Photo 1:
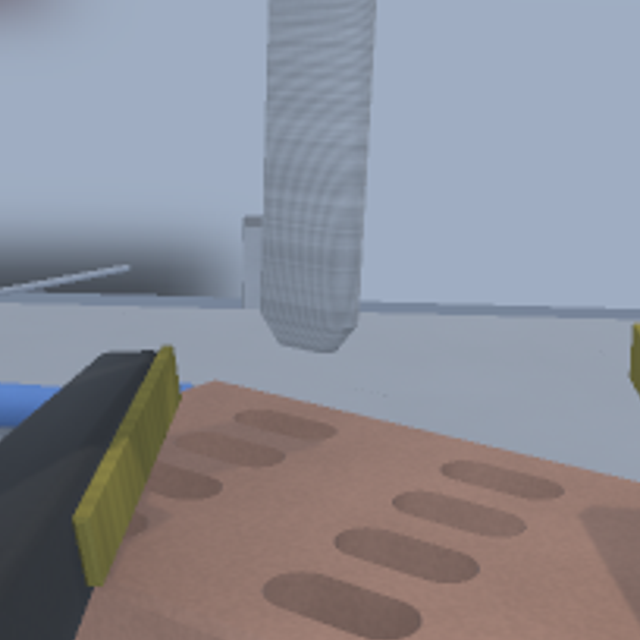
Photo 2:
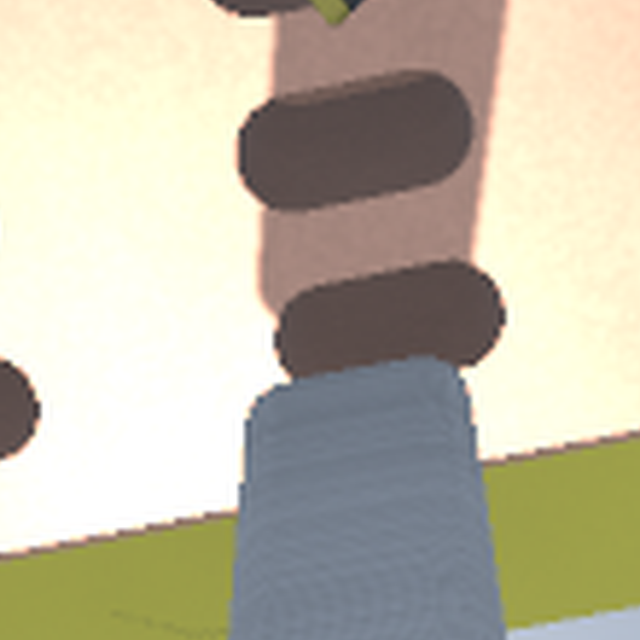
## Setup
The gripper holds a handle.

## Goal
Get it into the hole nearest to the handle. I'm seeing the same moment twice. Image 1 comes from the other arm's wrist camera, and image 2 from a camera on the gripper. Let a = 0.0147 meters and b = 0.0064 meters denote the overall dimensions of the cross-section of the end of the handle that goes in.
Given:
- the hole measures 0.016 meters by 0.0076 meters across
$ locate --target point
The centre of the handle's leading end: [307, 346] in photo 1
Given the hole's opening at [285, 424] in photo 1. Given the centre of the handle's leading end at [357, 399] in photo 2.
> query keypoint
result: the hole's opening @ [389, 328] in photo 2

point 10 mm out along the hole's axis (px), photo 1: [287, 355]
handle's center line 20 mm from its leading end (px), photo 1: [313, 197]
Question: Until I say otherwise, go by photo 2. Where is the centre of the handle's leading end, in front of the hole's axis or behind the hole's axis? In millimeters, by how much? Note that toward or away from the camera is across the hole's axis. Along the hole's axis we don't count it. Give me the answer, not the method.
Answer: behind, 1.3 mm
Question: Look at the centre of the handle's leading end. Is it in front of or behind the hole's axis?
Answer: behind
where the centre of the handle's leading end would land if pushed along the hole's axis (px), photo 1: [304, 426]
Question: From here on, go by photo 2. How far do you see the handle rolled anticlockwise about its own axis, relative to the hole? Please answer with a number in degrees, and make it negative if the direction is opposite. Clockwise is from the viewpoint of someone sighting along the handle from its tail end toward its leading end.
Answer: -1
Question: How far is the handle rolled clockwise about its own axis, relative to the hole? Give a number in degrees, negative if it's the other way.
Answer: +1
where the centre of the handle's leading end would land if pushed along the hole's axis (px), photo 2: [356, 349]
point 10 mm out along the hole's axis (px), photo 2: [392, 370]
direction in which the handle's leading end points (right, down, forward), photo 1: [-0.06, 0.96, 0.29]
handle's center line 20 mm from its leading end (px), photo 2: [361, 501]
